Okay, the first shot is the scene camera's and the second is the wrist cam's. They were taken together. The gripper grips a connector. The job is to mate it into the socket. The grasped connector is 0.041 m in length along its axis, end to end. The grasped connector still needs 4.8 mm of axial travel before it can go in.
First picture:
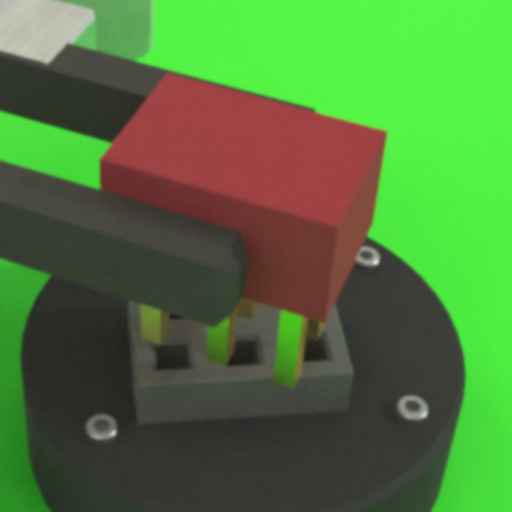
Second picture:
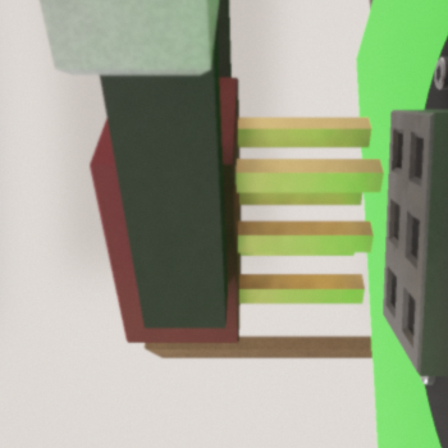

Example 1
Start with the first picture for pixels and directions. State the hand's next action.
Roll the connector 29° anticlockwise, as seen from its rear end. Shift the connector 6 mm further from the camera. Then slide it straight in.
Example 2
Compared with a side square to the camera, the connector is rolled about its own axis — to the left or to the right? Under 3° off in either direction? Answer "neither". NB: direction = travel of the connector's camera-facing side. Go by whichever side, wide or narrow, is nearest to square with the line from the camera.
left
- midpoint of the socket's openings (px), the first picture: x=236, y=325
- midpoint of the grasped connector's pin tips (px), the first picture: x=233, y=332
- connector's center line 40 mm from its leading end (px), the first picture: x=246, y=146
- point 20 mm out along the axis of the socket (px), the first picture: x=243, y=241
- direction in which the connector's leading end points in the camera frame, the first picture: [-0.03, 0.76, 0.65]
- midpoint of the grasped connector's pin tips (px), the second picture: x=365, y=212
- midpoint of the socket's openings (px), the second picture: x=402, y=230
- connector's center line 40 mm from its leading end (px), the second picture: x=126, y=212
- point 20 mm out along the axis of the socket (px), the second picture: x=276, y=230
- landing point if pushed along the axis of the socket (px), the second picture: x=394, y=212
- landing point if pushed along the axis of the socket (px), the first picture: x=231, y=351
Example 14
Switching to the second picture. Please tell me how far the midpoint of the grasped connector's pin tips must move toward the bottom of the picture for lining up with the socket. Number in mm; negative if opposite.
3
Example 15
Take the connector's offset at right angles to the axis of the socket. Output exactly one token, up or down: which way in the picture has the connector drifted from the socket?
up
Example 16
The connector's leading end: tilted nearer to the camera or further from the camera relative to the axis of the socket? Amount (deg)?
0°
